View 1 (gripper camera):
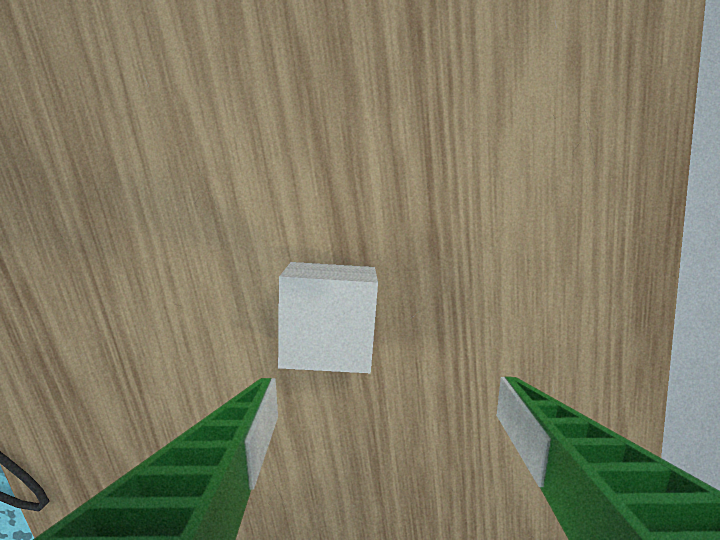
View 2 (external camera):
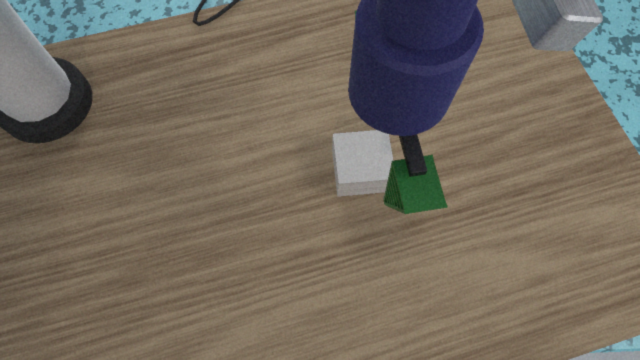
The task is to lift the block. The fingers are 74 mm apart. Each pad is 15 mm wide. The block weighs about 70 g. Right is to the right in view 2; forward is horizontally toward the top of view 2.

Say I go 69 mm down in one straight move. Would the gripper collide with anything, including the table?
Yes.
